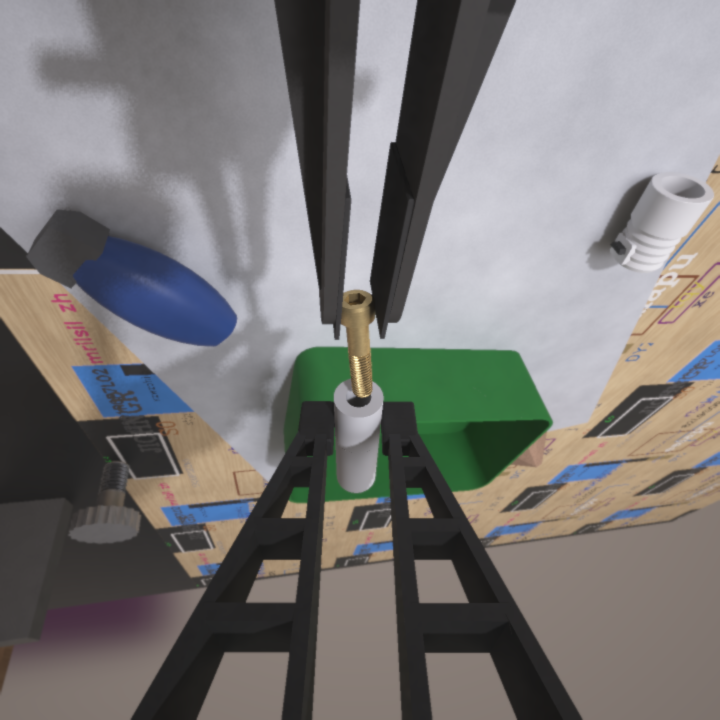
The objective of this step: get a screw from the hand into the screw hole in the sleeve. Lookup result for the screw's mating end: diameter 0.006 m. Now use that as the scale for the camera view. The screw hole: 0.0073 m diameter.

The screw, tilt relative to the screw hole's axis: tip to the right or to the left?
Right
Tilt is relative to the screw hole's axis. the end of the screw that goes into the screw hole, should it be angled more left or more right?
left
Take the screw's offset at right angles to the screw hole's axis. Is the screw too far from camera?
Yes
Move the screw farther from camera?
No
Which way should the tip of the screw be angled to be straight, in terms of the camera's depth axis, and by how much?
Away from the camera, 5.7°
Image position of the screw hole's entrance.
(358, 396)
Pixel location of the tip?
(362, 390)
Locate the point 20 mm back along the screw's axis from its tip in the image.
(358, 335)
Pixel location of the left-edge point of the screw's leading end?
(352, 390)
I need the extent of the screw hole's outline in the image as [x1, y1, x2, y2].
[345, 386, 371, 407]
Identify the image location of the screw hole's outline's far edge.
(359, 386)
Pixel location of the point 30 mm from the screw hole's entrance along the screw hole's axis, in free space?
(361, 320)
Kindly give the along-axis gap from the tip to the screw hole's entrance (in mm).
2
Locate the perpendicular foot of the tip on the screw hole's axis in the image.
(358, 393)
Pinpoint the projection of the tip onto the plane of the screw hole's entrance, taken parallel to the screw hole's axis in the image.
(362, 394)
